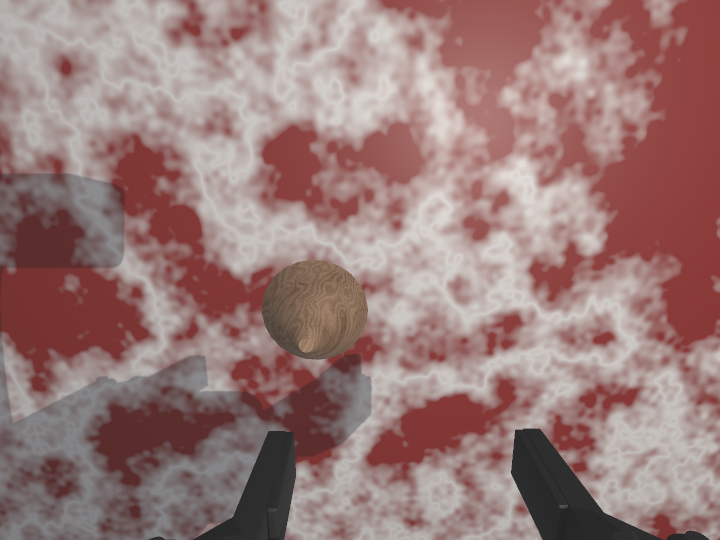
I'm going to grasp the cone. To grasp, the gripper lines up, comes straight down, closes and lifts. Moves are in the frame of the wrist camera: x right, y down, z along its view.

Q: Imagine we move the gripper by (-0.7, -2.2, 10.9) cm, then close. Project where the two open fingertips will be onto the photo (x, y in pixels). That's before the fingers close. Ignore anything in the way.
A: (310, 331) and (430, 330)

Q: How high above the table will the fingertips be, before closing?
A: 3.6 cm

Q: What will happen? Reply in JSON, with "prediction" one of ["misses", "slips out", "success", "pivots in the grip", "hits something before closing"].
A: {"prediction": "hits something before closing"}

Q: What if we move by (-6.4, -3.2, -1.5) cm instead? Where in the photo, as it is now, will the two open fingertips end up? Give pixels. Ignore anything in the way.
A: (48, 357) and (294, 355)

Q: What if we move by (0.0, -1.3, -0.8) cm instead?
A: (290, 421) and (522, 419)
